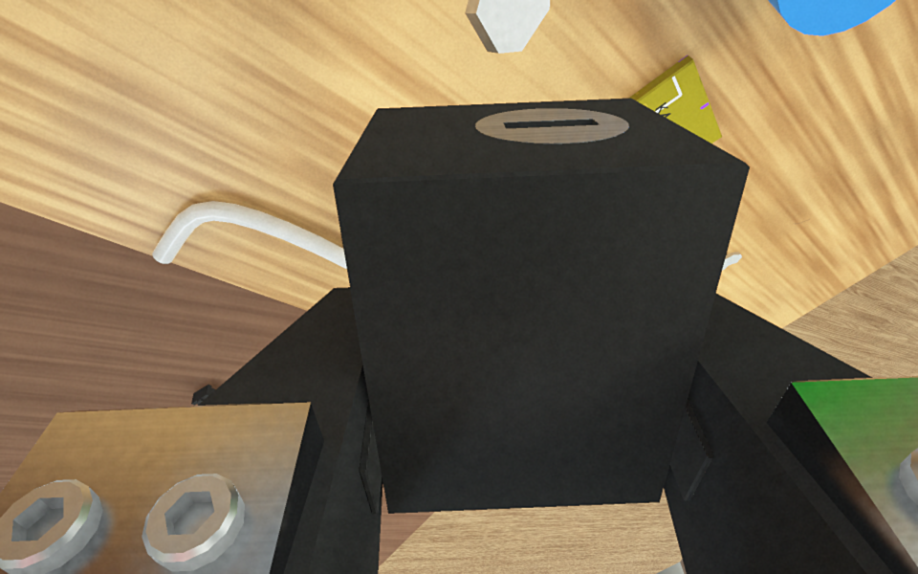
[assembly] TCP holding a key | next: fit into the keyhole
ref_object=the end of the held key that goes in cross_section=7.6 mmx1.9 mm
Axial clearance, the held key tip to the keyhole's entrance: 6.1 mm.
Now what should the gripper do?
Turn the key 27 degrees clockwise, as seen from its tail end. Move the key 4 mm to the right. Then slide it straight in.
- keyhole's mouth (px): (550, 124)
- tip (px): (504, 51)
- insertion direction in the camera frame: [0.04, 0.86, 0.51]
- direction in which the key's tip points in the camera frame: [0.04, 0.86, 0.51]
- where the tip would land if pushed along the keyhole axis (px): (503, 124)
